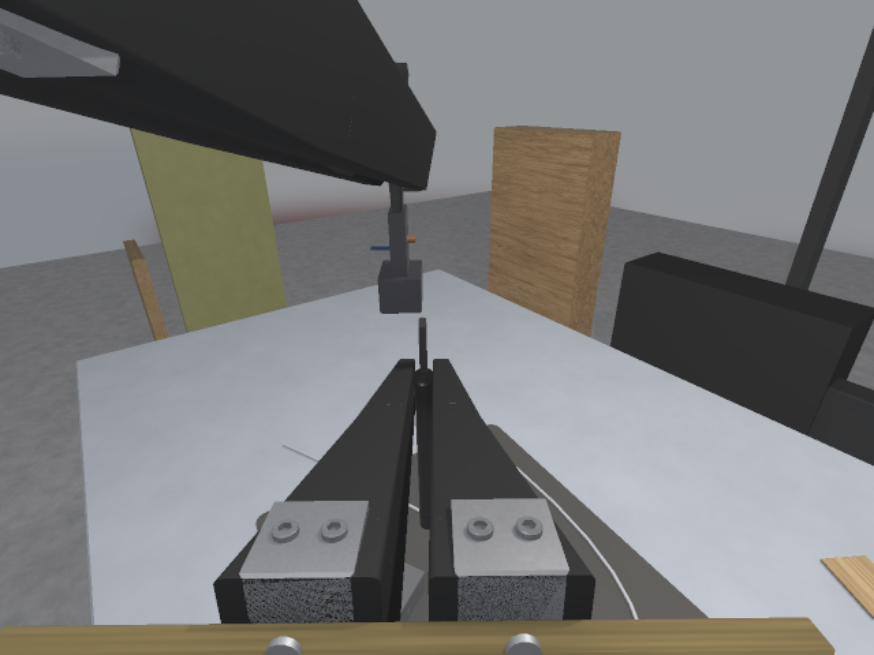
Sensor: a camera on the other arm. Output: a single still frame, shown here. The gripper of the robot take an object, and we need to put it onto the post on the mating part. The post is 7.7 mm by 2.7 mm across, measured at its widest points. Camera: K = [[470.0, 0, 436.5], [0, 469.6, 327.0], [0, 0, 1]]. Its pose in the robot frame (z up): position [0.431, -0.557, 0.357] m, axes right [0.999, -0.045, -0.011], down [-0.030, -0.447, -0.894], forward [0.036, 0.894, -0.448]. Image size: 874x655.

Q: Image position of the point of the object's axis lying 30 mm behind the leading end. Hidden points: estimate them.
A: (398, 215)
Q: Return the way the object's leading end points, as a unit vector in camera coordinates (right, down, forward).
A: [0.01, 0.88, 0.47]
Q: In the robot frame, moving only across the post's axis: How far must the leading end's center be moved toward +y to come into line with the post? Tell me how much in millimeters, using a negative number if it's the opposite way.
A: -0.9
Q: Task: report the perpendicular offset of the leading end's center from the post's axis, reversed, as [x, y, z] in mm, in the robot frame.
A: [6.6, -0.9, 0.0]
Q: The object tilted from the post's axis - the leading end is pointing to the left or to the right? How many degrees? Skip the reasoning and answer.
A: 0°
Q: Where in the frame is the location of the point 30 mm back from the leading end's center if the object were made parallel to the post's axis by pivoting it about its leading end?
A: (398, 215)
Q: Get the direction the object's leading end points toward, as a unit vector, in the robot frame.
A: [0.00, 0.02, -1.00]
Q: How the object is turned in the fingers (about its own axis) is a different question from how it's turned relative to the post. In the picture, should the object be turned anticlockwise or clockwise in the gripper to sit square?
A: clockwise
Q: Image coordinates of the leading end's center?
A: (402, 301)
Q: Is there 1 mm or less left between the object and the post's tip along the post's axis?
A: no
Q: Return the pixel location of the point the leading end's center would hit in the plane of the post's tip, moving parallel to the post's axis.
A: (403, 321)
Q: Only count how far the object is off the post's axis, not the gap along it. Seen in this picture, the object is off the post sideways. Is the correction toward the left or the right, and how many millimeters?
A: Toward the right, 6.6 mm
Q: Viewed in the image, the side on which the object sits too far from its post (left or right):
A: Left
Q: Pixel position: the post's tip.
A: (422, 322)
